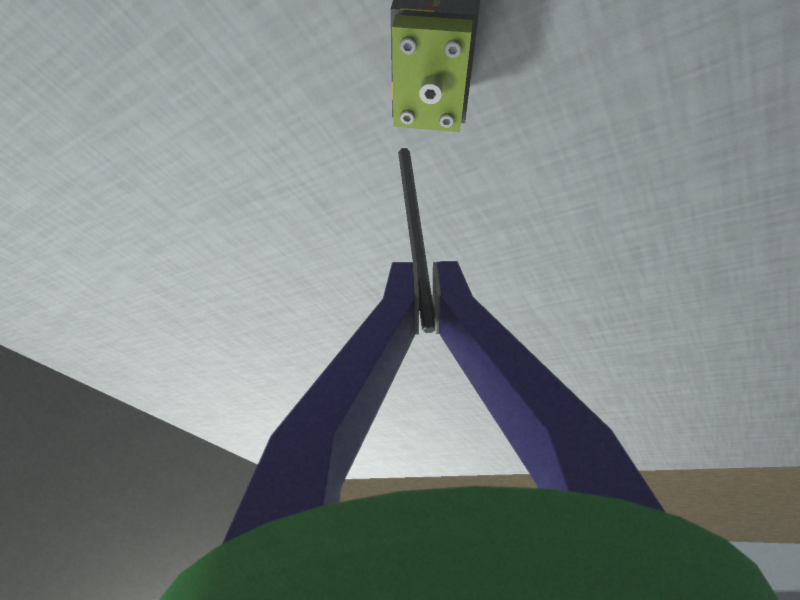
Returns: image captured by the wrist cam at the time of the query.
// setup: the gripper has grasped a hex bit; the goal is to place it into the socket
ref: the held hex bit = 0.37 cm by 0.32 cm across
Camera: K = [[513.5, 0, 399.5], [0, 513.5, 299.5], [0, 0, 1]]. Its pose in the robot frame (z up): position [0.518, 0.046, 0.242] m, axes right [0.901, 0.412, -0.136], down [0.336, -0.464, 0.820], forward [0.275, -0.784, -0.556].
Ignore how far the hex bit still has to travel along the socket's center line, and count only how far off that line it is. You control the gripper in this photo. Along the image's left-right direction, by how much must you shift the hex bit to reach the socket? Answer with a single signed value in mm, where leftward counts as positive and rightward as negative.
-5.1 mm
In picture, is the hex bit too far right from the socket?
No
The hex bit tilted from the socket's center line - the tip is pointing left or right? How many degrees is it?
Left, 14°
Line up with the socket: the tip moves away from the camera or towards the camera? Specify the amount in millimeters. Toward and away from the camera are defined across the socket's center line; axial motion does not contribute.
Away, 3.6 mm
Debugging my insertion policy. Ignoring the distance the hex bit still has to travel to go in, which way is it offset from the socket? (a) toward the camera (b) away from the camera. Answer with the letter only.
a
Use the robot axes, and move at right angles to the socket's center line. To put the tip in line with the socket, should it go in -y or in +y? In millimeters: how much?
-y, 1.9 mm
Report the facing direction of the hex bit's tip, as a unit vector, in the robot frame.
[-0.23, -0.05, -0.97]
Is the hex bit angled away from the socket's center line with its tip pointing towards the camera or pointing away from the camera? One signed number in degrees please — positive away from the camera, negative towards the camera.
-1
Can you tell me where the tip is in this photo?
(403, 151)
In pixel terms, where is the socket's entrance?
(430, 94)
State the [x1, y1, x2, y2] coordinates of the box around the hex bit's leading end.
[398, 147, 409, 155]
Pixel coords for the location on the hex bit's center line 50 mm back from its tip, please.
(423, 287)
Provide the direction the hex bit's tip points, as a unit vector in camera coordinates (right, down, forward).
[-0.10, -0.85, 0.51]
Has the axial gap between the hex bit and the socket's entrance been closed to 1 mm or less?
No
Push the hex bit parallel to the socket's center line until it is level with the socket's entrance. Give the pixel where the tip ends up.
(417, 82)
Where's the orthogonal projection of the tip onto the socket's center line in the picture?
(418, 163)
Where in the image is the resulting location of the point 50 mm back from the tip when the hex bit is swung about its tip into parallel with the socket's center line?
(378, 280)
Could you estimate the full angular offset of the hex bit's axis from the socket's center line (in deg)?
14°
